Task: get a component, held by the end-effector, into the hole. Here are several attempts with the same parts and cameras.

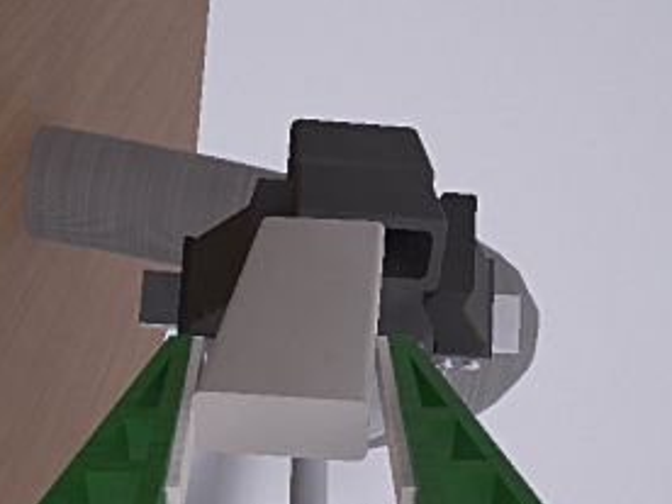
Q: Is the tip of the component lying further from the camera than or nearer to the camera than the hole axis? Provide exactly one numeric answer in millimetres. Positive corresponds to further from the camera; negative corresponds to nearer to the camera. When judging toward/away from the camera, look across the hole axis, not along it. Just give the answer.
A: -4.7

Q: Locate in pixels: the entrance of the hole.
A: [369, 251]

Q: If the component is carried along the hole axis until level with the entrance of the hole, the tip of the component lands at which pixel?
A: [321, 237]

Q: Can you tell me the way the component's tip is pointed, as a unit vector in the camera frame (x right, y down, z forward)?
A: [0.12, -0.51, 0.85]

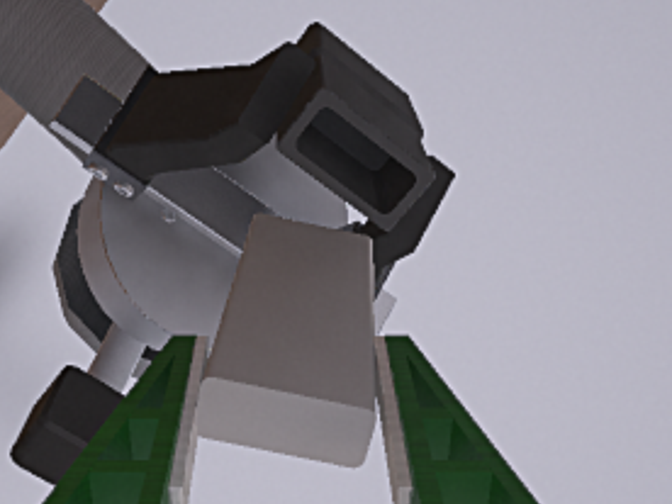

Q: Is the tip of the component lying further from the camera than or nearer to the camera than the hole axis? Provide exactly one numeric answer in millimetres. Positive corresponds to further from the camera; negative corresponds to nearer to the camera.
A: 12.7

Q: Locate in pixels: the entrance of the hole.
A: [356, 162]

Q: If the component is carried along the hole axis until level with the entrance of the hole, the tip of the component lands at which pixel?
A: [308, 225]

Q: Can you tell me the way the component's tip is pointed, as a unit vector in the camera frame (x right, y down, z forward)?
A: [0.07, -0.49, 0.87]

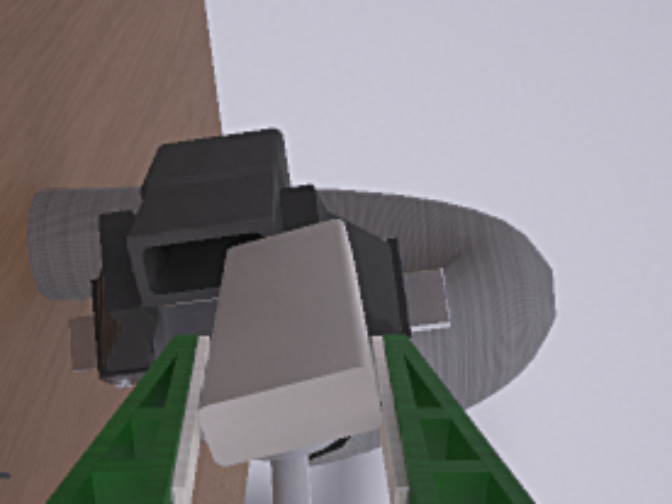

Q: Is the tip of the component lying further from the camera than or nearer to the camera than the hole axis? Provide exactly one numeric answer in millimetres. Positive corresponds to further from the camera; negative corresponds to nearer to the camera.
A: -4.5

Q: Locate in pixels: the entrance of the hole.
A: [206, 264]

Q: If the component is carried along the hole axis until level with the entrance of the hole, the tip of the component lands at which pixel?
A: [289, 253]

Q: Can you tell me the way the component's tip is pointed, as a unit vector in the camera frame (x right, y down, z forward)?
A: [0.00, -0.46, 0.89]

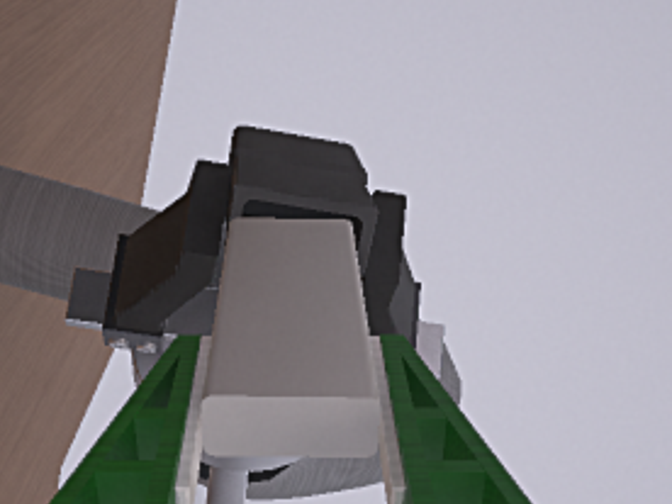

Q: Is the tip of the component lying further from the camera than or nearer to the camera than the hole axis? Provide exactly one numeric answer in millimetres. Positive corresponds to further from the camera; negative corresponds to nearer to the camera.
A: -0.9

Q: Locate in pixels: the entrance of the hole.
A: [300, 233]

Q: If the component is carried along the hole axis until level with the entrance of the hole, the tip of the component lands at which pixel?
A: [289, 230]

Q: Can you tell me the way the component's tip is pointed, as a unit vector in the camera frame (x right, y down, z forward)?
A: [0.00, -0.52, 0.86]

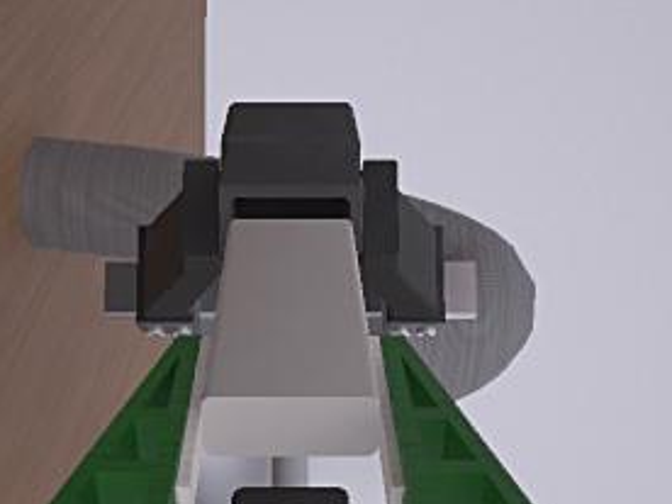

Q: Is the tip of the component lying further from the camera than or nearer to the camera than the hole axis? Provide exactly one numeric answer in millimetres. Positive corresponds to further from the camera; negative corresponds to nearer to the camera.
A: 0.0

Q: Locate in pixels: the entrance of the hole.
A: [290, 221]

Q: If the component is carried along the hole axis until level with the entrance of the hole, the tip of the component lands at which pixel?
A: [290, 221]

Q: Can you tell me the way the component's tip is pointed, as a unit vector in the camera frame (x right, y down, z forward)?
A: [0.00, -0.52, 0.86]

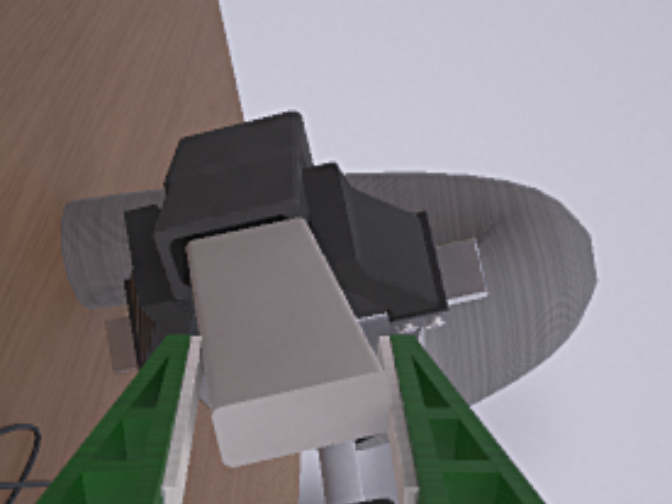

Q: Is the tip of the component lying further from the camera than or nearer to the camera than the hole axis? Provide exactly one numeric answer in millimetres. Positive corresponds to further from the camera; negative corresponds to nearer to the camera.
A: -1.2

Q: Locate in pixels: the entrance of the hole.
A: [234, 251]

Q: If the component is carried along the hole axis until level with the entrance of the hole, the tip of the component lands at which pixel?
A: [250, 247]

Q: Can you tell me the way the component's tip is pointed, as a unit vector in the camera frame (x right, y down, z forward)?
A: [-0.15, -0.47, 0.87]

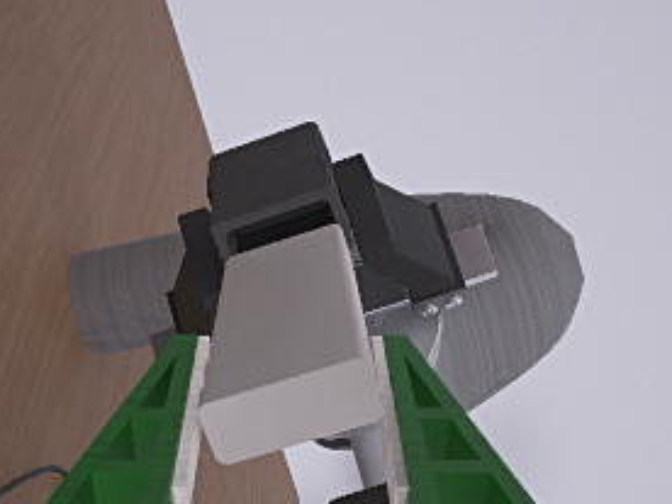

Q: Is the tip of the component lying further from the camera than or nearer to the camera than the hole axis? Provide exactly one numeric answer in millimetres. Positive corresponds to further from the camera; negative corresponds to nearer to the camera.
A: -3.3

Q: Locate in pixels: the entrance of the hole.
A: [282, 236]

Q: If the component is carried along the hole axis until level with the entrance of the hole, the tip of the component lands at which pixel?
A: [282, 223]

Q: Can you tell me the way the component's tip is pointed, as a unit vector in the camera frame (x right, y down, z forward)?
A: [-0.01, -0.42, 0.91]

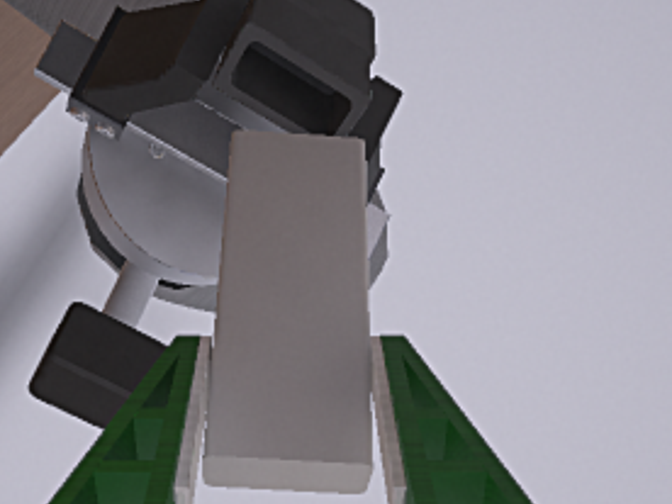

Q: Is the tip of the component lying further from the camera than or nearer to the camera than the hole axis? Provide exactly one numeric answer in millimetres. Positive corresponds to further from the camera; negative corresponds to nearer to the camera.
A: 0.8

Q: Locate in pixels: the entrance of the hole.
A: [291, 92]

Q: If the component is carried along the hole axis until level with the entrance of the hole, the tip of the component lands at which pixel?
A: [304, 98]

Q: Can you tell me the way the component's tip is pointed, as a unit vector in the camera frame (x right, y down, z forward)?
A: [0.03, -0.84, 0.54]
